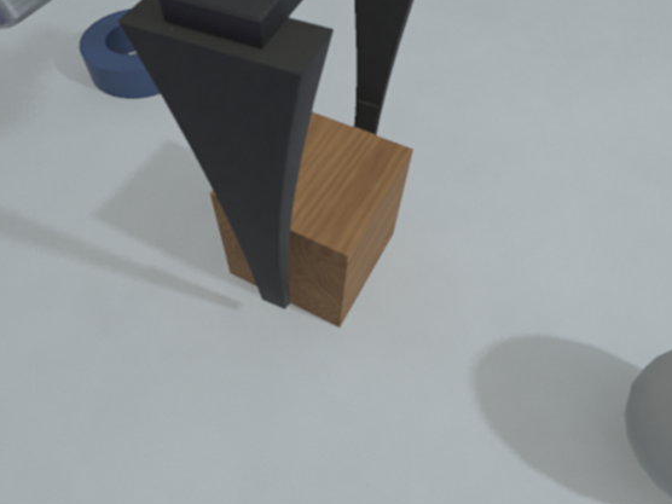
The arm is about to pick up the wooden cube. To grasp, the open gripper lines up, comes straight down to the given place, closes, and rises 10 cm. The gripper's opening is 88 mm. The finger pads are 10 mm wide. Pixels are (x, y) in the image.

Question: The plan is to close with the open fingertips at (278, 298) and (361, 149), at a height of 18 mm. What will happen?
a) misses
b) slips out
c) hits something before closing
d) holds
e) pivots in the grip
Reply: d
